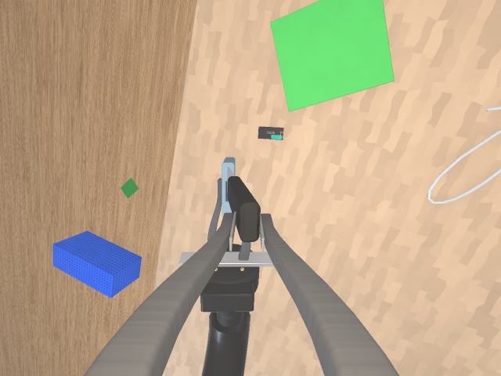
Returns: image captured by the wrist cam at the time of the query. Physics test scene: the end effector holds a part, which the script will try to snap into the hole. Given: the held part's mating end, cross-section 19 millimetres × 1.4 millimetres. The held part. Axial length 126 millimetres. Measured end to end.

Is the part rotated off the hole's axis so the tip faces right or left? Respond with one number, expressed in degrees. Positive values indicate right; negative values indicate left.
-8

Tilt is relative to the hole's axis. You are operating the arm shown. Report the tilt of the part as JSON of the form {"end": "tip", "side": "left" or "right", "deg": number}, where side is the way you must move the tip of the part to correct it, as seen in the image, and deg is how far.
{"end": "tip", "side": "right", "deg": 8}

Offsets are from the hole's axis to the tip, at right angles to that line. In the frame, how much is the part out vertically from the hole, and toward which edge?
19.1 mm, toward the top edge

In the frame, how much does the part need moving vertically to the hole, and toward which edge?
19.1 mm, toward the bottom edge

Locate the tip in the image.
x=227, y=175

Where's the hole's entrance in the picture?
x=227, y=191

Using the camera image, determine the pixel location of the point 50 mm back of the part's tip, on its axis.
x=233, y=186

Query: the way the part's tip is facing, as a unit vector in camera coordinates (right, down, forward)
[-0.18, -0.24, 0.95]

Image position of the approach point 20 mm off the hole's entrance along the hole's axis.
x=226, y=196

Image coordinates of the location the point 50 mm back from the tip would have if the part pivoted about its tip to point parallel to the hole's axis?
x=224, y=186

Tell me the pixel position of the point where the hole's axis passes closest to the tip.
x=227, y=193

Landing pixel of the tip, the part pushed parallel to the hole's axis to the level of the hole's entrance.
x=227, y=173
